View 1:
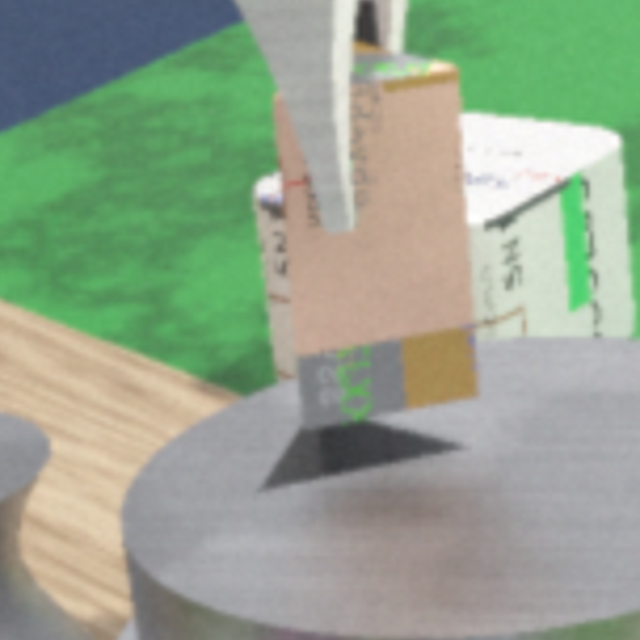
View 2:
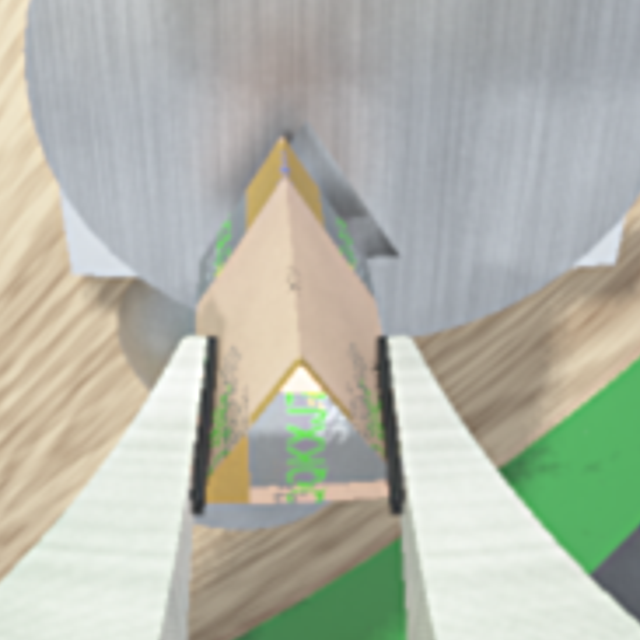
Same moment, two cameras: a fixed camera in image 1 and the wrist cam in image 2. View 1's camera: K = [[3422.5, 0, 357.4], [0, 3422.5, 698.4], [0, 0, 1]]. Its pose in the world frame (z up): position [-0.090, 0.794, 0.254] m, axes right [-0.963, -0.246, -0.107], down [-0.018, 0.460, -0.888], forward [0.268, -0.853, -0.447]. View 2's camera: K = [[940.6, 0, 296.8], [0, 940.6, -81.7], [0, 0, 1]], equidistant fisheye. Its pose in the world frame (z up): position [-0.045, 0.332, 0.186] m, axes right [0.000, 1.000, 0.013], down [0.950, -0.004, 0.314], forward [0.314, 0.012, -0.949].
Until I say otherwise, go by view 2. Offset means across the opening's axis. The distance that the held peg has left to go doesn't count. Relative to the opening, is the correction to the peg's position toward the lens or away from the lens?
Away from the lens
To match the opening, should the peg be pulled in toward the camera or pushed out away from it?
Pushed out
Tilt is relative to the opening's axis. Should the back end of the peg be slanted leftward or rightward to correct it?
It should be slanted leftward.
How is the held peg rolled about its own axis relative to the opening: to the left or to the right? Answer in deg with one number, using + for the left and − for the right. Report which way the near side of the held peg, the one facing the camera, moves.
0
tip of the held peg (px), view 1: (376,393)
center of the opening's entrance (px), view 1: (347,447)
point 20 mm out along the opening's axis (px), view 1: (333,323)
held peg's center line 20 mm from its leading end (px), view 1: (367,270)
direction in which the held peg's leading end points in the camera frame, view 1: [0.08, 0.87, 0.49]
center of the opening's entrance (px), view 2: (306,215)
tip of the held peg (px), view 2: (283,220)
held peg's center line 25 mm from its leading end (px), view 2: (290,319)
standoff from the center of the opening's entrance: 7.2 mm
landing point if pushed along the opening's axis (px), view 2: (283,194)
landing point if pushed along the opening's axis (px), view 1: (381,437)
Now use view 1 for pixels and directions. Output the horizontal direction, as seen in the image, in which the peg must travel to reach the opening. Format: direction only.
left
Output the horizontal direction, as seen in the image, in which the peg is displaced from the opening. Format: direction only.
right
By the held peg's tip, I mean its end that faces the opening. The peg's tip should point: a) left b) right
b
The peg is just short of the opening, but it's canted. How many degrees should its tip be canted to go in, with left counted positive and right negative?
-2°
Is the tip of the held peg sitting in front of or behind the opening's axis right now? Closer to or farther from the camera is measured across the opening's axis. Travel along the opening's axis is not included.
behind
